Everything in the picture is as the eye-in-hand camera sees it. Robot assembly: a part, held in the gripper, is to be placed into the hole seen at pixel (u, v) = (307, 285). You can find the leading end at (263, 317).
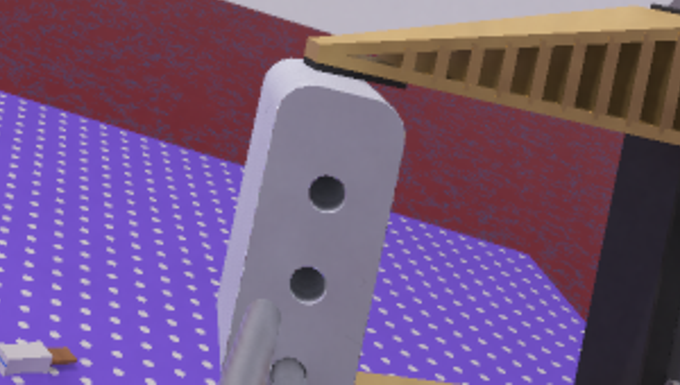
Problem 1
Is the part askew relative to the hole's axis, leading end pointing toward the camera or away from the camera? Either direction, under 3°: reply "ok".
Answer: away

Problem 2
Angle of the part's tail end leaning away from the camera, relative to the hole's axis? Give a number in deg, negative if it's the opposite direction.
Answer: -7

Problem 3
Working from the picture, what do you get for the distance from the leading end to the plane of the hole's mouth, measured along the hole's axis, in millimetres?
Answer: 25.4

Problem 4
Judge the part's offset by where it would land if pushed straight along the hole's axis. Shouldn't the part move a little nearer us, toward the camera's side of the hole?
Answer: No

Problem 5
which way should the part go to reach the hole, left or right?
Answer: right

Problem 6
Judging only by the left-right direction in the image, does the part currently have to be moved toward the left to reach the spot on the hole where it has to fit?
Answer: No

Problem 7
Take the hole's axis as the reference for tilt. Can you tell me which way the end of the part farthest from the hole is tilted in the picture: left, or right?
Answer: Left

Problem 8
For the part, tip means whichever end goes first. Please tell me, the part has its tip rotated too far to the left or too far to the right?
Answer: Too far to the right.

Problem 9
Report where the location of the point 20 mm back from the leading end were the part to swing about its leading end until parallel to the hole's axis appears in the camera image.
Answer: (271, 363)

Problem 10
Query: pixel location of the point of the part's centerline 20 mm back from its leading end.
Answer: (253, 349)

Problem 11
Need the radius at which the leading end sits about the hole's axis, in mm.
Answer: 10.0
